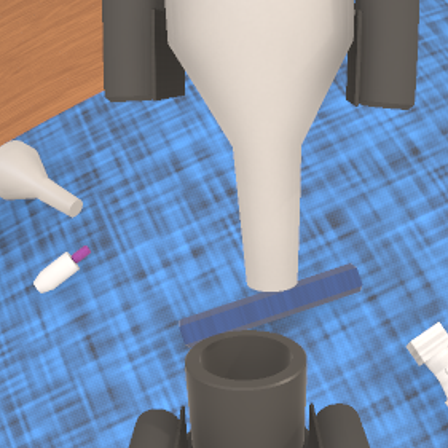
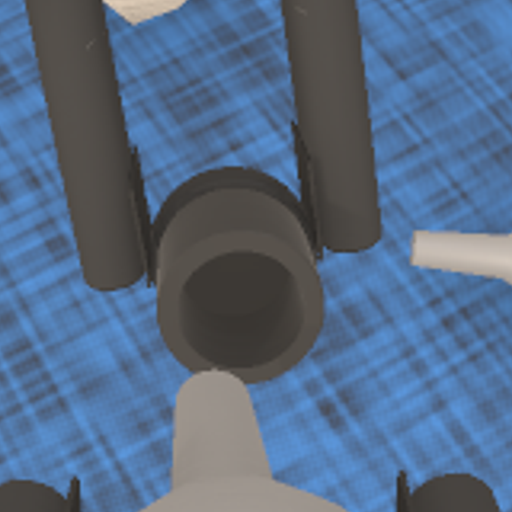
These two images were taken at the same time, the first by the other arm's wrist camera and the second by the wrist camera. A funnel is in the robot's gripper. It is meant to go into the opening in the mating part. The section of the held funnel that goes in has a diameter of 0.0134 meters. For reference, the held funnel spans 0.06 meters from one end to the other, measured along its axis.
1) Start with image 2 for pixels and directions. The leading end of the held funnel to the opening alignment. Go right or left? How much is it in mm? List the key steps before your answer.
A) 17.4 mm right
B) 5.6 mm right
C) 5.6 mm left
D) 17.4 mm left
Tip at (212, 403), opening at (241, 311)
Gap along the axis ≈ 13.4 mm
Pushed straight in, it lands at (209, 362)
Its miss has a component of 36.9 px left
Scale that way ≈ 6.55 px/mm
Offset = 36.9 / 6.55 = 5.6 mm
Final answer: B
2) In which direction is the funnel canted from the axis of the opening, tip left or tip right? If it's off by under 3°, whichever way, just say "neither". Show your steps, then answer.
Tip at (212, 403)
20 mm back along its center line: (221, 476)
If it were straight, that would be at (218, 478)
The difference has a component of 2.9 px right
At about 7.87 px/mm, that's 2.9 / 7.87 = 0.4 mm
Its rear end leans asin(0.4 / 20) = 1° that way, so its tip points left
Final answer: neither
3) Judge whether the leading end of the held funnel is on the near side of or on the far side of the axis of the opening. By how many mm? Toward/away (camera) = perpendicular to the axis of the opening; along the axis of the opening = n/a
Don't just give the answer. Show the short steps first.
Image 2: tip at (212, 403), opening at (241, 311)
Image 1: tip at (272, 282), opening at (245, 356)
Let g be the gap along the axis, d the offset away from image 2's camera, and s the offset to the right in image 2
s ≈ -5.6 mm
In image 2 it looks 12.5 mm out along the axis: 0.41 g + 0.91 d + 0.04 s = 12.5
In image 1 it looks 15.5 mm out along the axis: 0.88 g + 0.48 d + 0.02 s = 15.5
Solving: g = 13.4 mm, d = 7.9 mm
Final answer: 7.9 mm to the far side
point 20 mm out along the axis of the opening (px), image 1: (243, 265)
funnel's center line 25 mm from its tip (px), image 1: (267, 164)
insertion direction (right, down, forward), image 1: [0.04, 0.90, 0.43]
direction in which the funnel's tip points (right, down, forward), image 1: [0.06, 0.90, 0.44]
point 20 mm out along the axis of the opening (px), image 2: (250, 371)
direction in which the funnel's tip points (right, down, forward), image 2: [-0.03, -0.37, 0.93]
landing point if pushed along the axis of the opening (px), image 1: (272, 338)
